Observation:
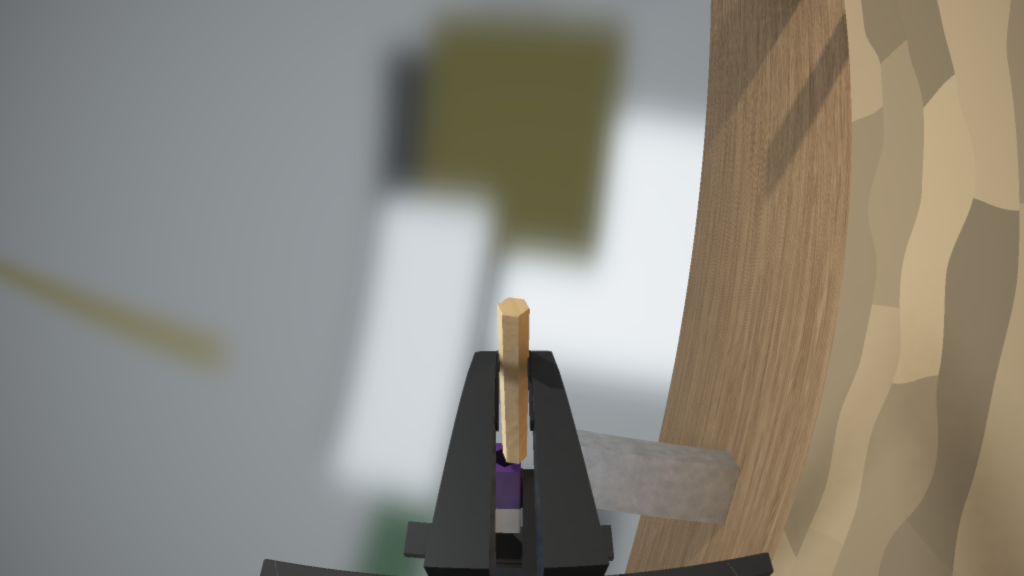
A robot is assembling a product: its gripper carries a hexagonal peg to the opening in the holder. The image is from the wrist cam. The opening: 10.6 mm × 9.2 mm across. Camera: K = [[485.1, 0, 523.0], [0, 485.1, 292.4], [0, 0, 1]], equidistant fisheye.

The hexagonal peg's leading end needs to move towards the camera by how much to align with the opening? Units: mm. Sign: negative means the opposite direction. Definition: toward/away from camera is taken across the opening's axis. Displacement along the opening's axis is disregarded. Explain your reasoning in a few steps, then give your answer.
Tip at (514, 454), opening at (505, 457)
Gap along the axis ≈ 2.6 mm
Pushed straight in, it lands at (514, 458)
Its miss has a component of 1.0 px towards the camera
Scale that way ≈ 1.93 px/mm
Offset = 1.0 / 1.93 = 0.5 mm
Final answer: -0.5

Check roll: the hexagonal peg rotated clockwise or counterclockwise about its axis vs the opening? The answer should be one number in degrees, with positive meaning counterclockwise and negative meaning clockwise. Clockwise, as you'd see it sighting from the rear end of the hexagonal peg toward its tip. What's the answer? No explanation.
19

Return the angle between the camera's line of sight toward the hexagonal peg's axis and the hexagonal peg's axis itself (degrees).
33°

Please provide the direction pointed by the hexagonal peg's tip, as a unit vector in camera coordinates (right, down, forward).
[-0.01, 0.79, 0.61]

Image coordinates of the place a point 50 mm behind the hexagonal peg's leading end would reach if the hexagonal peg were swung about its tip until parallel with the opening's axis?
(513, 376)
